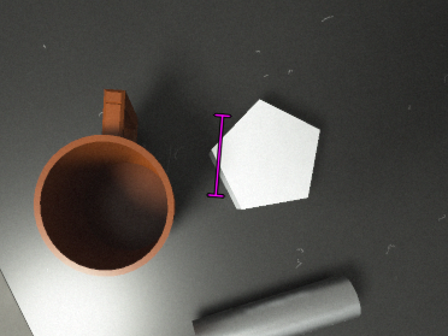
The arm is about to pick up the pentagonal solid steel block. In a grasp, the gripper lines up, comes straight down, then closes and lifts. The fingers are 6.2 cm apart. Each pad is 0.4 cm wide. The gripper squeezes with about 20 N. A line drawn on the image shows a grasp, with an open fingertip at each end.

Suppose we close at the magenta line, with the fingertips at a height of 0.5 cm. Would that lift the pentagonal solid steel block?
No.
